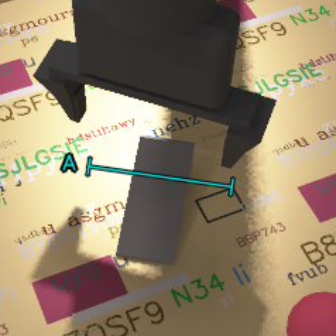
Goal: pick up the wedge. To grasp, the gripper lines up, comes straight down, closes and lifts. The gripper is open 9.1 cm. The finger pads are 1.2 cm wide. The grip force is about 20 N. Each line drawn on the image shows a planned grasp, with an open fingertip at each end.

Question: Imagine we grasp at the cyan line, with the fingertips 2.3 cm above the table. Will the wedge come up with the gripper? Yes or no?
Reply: No
